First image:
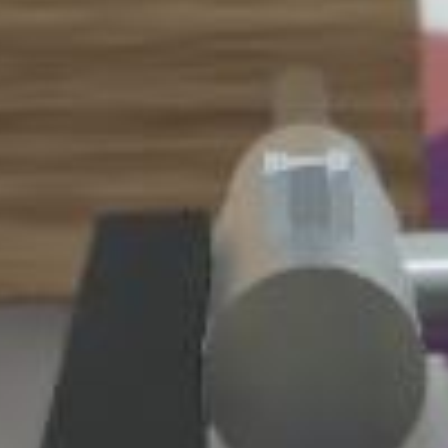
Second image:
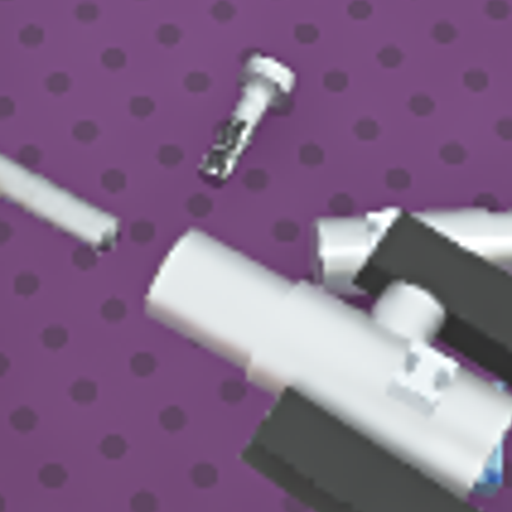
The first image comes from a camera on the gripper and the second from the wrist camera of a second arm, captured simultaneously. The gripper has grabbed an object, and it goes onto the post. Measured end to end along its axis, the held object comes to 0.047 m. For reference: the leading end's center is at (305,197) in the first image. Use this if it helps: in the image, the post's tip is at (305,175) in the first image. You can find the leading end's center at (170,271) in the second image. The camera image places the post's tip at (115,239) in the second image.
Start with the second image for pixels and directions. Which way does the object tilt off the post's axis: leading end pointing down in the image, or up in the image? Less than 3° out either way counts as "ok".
ok
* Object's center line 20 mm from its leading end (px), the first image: (309,263)
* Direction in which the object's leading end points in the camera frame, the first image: [-0.03, -0.04, 1.00]
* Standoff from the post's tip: 8 mm
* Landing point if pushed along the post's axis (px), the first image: (304,173)
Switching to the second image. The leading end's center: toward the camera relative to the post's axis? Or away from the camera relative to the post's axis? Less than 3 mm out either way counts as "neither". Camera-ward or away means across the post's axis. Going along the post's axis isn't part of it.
neither
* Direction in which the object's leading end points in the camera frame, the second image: [-0.84, -0.50, 0.21]
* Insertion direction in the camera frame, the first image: [-0.04, -0.04, 1.00]
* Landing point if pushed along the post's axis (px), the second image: (115,240)
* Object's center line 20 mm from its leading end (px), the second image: (304,346)
